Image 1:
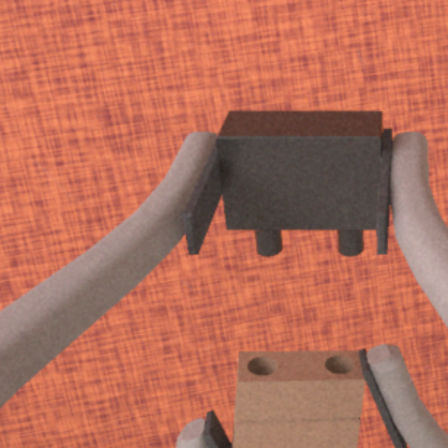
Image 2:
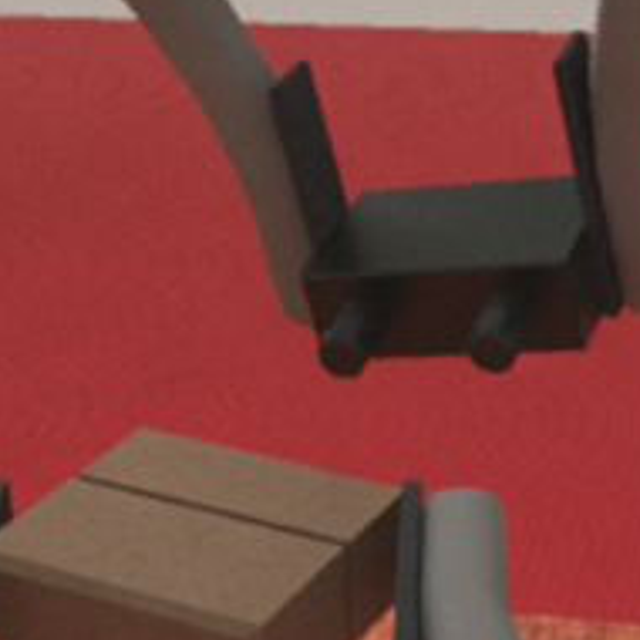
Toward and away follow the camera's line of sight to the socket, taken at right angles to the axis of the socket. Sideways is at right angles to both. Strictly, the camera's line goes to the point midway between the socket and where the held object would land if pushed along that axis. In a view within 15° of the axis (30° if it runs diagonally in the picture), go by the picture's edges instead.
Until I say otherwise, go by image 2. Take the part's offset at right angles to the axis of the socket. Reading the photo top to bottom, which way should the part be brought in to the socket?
Toward the bottom
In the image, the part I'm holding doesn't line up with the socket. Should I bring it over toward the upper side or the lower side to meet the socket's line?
lower
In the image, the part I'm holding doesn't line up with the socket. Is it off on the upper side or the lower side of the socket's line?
upper
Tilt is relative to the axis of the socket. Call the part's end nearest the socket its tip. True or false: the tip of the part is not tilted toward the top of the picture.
True
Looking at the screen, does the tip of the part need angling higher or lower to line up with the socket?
Higher
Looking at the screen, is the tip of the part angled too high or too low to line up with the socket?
Too low
